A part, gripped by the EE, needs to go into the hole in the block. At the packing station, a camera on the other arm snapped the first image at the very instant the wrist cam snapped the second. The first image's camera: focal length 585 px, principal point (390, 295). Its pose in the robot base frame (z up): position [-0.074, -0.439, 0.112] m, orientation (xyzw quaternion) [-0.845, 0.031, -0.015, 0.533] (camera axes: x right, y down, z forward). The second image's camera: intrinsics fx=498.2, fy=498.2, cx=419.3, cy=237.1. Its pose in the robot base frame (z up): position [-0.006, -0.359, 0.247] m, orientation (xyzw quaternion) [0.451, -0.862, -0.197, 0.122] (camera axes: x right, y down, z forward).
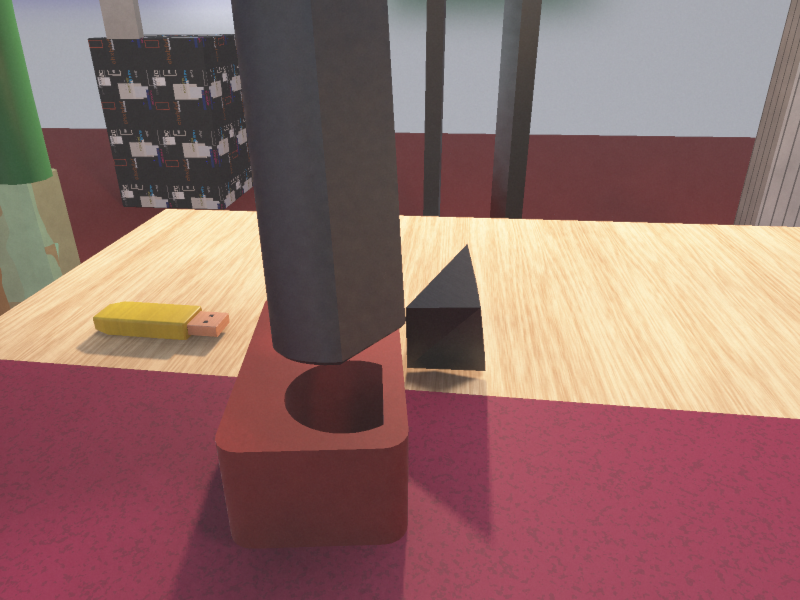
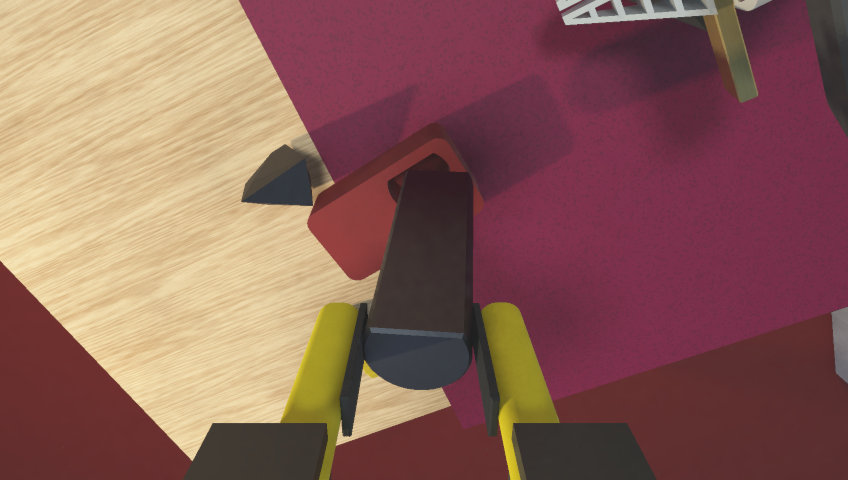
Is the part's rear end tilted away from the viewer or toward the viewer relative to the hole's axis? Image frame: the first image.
away

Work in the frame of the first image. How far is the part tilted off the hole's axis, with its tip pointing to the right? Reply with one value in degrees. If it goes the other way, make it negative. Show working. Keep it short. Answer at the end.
Tip at (343, 340)
50 mm back along its center line: (322, 99)
If it were straight, that would be at (331, 100)
The difference has a component of 9.5 px to the left
At about 5.33 px/mm, that's 9.5 / 5.33 = 1.8 mm
Its rear end leans asin(1.8 / 50) = 2° that way, so its tip points to the right
Final answer: 2

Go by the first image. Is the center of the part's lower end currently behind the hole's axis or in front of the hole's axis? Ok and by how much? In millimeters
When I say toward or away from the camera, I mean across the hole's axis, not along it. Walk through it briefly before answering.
The first image: tip at (343, 340), hole at (347, 393)
The second image: tip at (437, 188), hole at (420, 182)
Let g be the gap along the axis, d the offset away from the first image's camera, and s the offset to the right in the first image
s ≈ -0.3 mm
In the first image it looks 11.5 mm out along the axis: 0.82 g + 0.57 d = 11.5
In the second image it looks 7.1 mm across the axis (right is positive): -0.86 d - 0.51 s = 7.1
Solving: g = 19.6 mm, d = -8.1 mm
Final answer: 8.1 mm in front

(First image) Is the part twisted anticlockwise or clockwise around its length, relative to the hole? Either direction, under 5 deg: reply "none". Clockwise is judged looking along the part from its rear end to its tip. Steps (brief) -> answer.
Across its tip, its midline runs from (304, 334) to (386, 346)
Matched to the hole, that would run from (293, 343) to (393, 336)
So it's rolled about 32° clockwise
Final answer: clockwise

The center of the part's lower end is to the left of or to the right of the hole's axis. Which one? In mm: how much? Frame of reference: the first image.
0.3 mm left
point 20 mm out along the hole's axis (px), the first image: (343, 321)
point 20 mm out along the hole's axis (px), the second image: (421, 198)
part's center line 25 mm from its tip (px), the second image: (433, 219)
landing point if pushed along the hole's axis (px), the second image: (434, 172)
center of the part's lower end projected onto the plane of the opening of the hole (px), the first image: (347, 413)
